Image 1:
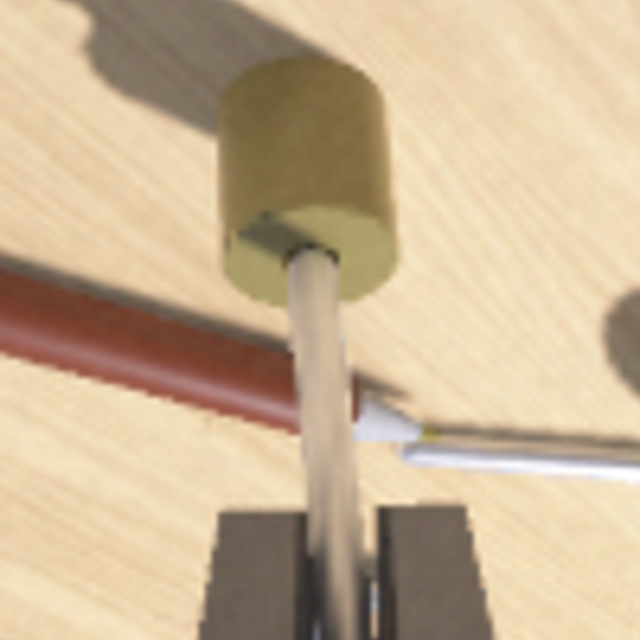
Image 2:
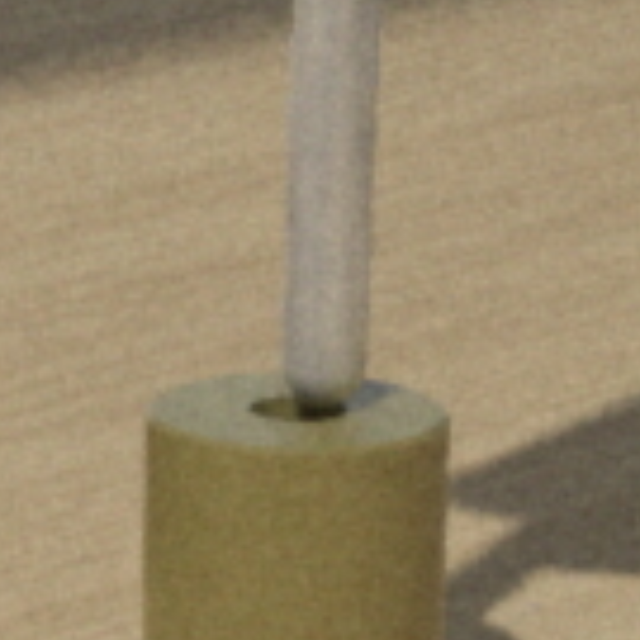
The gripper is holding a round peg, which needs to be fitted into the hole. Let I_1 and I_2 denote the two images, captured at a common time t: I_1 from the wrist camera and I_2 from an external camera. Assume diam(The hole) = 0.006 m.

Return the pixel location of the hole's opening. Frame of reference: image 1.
(310, 262)

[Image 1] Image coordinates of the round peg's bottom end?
(310, 254)

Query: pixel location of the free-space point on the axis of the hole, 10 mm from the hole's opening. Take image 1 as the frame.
(314, 345)

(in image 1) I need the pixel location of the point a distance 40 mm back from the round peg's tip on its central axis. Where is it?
(345, 625)

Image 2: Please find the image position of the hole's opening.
(298, 408)

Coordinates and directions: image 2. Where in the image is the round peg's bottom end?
(322, 404)

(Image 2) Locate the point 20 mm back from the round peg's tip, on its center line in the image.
(334, 76)

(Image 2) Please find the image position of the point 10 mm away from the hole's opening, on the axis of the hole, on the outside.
(302, 245)

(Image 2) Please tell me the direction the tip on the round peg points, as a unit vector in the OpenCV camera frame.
[-0.05, 0.95, 0.31]

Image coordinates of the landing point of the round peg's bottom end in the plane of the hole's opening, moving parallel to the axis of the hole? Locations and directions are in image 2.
(322, 407)

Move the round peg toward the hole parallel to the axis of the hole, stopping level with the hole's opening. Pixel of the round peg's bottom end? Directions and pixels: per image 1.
(310, 253)

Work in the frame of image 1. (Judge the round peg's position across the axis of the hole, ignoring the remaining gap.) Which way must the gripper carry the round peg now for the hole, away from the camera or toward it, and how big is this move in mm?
Away from the camera, 2 mm.

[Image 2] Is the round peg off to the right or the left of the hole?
It's off to the right.
